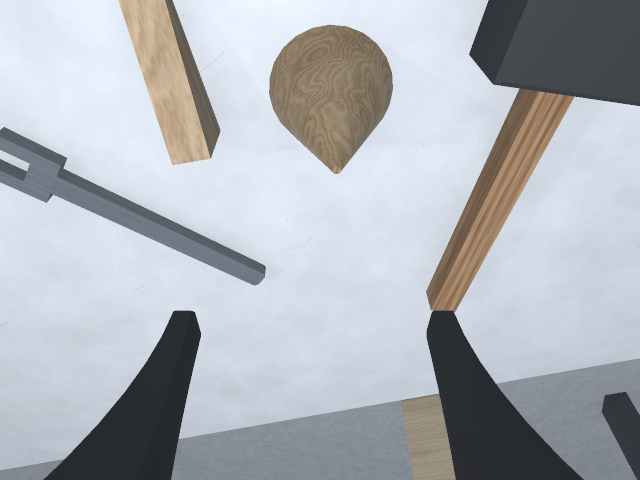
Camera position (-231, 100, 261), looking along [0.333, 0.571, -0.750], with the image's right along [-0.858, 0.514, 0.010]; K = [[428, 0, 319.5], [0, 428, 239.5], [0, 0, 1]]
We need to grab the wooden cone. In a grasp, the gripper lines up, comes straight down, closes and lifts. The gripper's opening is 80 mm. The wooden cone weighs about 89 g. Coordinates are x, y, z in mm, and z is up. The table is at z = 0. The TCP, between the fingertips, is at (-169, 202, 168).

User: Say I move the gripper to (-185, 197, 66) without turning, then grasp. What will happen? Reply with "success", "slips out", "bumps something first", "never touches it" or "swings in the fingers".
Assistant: success
